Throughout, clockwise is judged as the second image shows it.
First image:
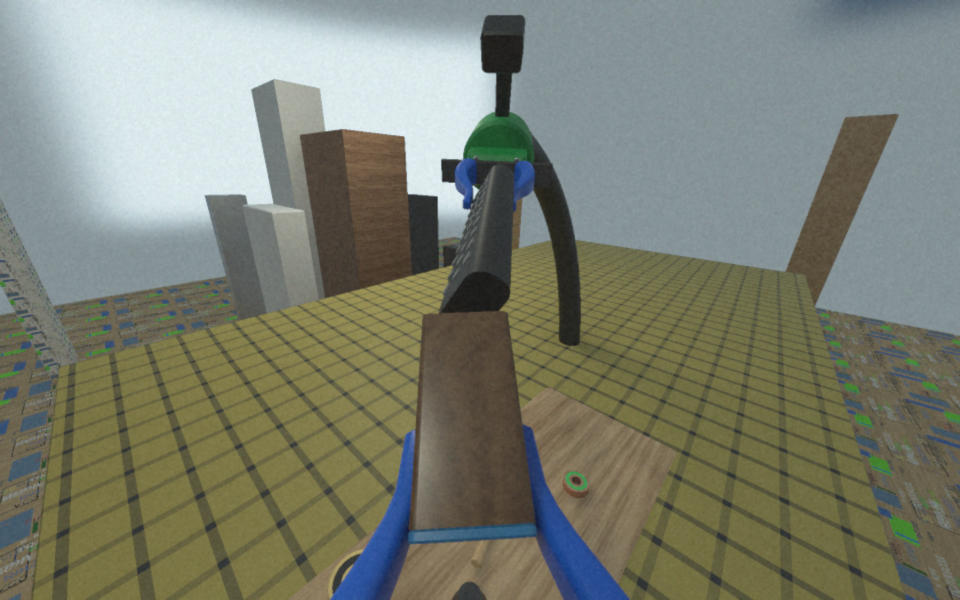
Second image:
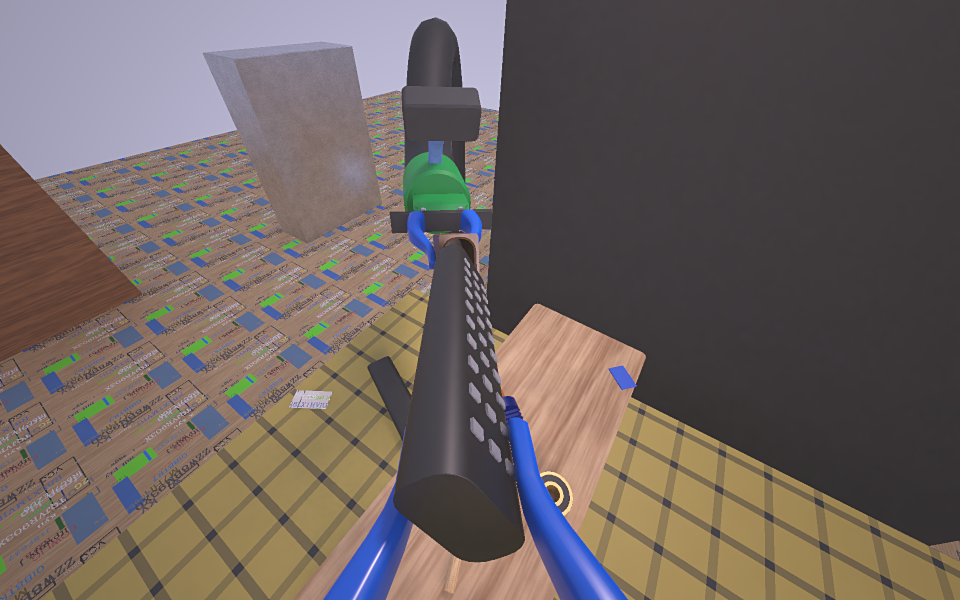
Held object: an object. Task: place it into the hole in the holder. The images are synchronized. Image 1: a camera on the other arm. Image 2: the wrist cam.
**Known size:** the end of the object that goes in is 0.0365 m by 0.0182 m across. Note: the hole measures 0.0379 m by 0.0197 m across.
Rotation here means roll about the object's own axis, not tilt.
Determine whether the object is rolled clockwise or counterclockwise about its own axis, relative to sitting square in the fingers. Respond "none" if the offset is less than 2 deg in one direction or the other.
Counterclockwise

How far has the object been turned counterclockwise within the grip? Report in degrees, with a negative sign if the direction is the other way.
+29
